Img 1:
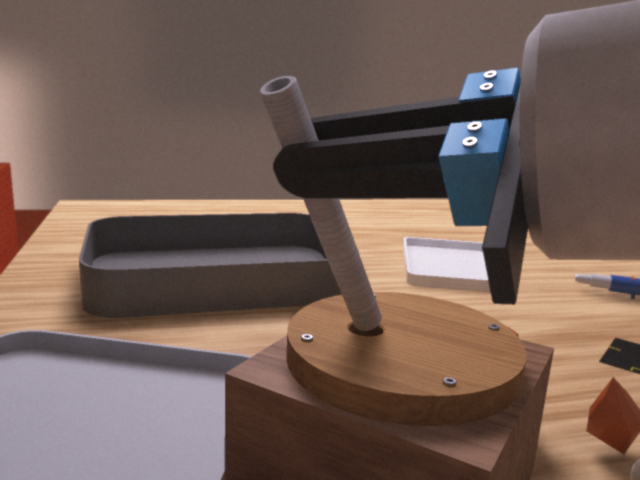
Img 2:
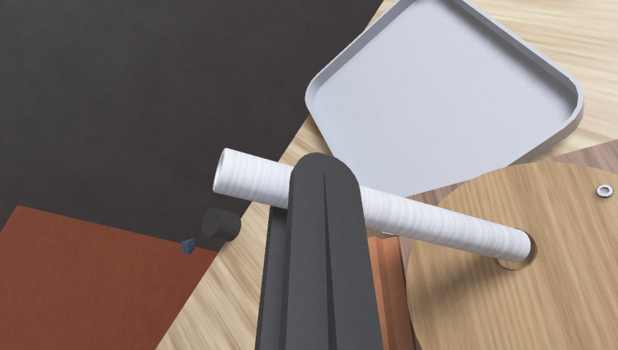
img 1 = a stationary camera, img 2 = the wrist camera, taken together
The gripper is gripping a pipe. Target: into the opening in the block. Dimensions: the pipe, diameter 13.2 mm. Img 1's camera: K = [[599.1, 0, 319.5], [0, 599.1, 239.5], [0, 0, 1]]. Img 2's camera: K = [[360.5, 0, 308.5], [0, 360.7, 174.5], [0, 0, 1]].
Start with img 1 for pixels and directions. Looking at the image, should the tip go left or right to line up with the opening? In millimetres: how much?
0 mm

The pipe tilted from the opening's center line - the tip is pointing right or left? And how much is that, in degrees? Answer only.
Right, 18 deg

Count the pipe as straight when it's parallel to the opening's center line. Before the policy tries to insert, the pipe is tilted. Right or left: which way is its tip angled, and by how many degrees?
Right, 18 degrees

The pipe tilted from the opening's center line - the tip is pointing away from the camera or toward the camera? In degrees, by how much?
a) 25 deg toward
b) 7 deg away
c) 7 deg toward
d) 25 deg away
d

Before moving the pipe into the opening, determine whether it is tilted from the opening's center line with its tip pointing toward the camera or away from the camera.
Away

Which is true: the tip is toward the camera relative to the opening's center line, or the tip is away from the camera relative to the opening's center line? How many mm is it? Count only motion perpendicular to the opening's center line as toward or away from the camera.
Away, 2 mm

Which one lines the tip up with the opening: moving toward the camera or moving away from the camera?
Toward

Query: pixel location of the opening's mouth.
(366, 328)

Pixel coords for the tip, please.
(367, 319)

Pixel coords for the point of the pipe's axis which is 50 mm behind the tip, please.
(336, 237)

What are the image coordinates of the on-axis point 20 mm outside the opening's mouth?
(369, 286)

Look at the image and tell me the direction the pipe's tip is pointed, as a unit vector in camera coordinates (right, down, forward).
[0.30, 0.75, 0.59]

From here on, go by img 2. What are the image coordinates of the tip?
(515, 245)

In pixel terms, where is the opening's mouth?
(512, 248)

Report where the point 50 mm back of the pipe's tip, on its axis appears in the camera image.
(413, 219)

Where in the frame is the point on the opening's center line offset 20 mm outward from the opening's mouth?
(502, 238)

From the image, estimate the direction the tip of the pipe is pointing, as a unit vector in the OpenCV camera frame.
[0.91, 0.25, 0.34]

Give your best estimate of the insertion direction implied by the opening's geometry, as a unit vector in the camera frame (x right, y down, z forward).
[0.59, 0.34, 0.74]

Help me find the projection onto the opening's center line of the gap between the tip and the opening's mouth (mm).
3 mm

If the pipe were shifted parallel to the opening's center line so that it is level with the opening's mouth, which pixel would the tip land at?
(516, 247)

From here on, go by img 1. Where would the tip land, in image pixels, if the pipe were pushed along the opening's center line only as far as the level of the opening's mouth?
(367, 326)

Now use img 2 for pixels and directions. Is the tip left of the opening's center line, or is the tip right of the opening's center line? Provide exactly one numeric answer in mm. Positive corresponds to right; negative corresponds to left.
2

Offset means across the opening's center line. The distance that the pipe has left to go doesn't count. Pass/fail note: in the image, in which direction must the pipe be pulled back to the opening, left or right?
Left

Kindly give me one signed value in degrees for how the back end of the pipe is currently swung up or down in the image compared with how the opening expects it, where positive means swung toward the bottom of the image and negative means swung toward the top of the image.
-5°

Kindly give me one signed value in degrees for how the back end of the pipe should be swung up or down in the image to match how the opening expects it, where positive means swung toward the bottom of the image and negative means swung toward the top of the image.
+5°
